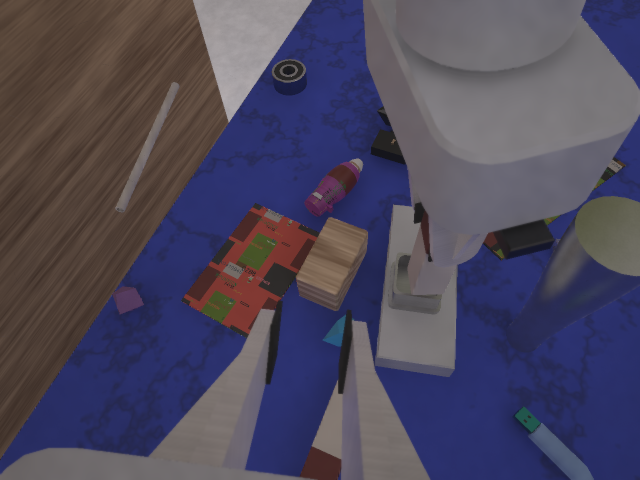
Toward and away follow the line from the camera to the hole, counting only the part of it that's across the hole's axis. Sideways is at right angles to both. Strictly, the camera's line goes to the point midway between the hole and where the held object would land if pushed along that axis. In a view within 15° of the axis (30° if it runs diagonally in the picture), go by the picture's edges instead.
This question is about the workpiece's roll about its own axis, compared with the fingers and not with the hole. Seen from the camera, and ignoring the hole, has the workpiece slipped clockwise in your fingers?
Yes
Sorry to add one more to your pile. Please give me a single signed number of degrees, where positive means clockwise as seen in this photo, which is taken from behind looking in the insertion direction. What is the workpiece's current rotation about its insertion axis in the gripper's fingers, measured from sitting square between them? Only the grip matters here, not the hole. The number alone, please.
10
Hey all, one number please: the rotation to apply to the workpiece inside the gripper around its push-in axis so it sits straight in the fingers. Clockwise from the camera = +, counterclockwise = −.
-10°
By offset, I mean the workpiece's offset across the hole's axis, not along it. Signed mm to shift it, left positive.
4 mm
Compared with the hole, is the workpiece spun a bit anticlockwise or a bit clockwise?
anticlockwise
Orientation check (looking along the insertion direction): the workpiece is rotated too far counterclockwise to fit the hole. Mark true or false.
True
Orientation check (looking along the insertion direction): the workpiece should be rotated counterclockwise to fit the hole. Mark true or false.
False
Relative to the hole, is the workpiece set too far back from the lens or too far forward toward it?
Too far forward toward the lens, 7 mm.
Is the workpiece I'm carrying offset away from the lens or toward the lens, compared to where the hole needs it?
It's offset toward the lens.
